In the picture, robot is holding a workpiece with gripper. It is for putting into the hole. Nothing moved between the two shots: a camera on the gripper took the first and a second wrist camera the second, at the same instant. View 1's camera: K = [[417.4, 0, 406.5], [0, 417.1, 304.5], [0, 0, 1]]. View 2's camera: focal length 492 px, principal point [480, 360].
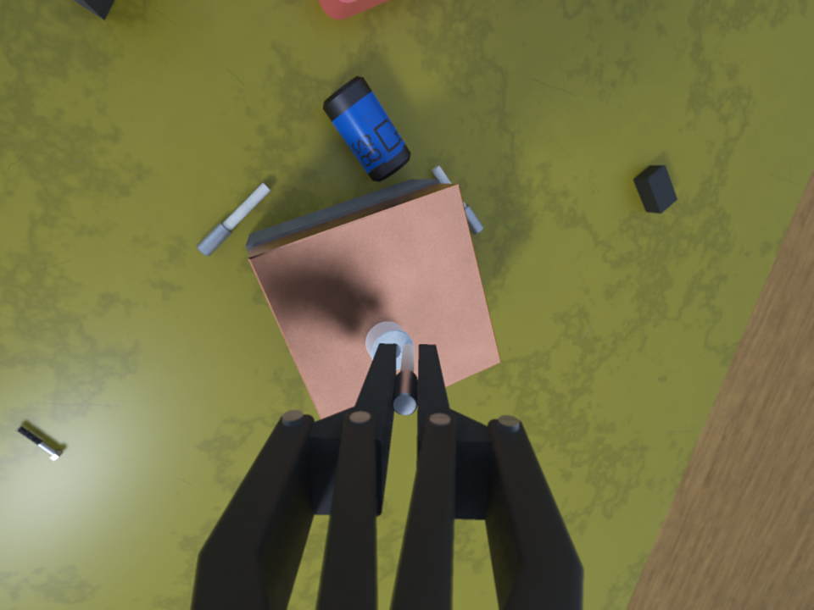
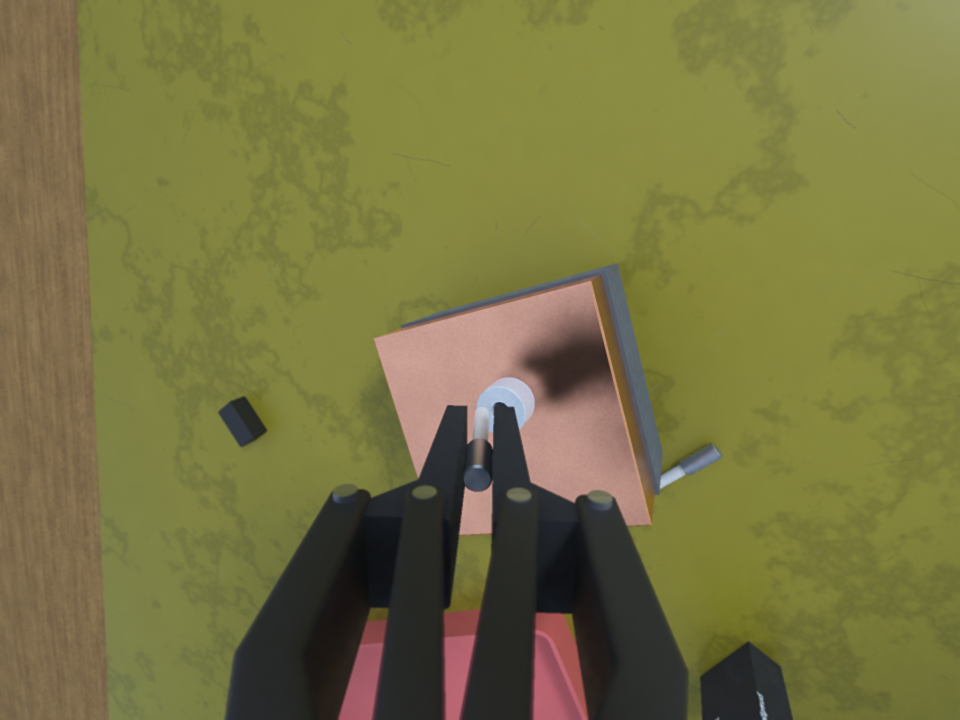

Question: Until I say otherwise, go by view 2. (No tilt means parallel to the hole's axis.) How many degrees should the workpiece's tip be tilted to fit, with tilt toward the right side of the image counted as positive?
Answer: 20°

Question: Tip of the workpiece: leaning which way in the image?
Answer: Left

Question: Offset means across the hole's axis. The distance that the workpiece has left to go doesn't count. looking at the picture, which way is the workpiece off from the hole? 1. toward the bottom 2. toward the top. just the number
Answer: 1

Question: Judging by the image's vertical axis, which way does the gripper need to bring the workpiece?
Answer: Up

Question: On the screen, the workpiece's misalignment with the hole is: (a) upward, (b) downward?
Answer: (b) downward

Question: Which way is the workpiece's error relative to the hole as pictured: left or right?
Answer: Left

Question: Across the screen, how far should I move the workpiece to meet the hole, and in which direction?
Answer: 6 mm to the right

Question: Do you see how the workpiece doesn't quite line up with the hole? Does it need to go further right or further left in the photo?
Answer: It needs to go further right.
